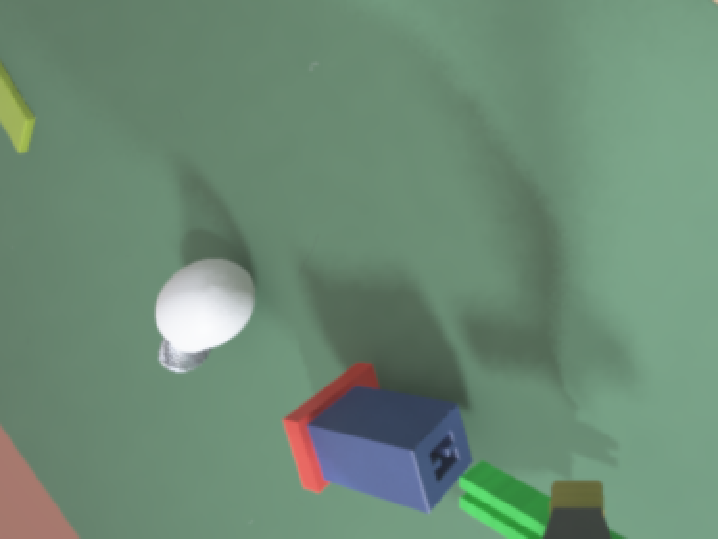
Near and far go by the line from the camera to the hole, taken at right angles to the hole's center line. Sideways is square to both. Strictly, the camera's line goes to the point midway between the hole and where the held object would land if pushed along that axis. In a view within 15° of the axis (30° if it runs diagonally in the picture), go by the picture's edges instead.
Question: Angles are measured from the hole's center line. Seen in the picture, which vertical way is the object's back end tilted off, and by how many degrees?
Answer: Down, 10°

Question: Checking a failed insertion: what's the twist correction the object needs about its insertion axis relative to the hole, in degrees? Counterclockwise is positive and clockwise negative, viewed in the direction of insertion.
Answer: 12°

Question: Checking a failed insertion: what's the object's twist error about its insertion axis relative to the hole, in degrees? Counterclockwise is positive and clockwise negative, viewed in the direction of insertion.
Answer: -12°

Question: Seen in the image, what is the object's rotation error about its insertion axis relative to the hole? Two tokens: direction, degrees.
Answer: clockwise 12

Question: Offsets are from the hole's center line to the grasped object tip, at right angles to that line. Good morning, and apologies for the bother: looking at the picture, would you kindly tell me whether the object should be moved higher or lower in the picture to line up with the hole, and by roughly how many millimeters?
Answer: Higher, by 4.1 mm

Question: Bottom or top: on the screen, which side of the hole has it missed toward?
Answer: bottom

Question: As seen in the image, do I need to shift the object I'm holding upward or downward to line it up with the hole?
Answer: upward
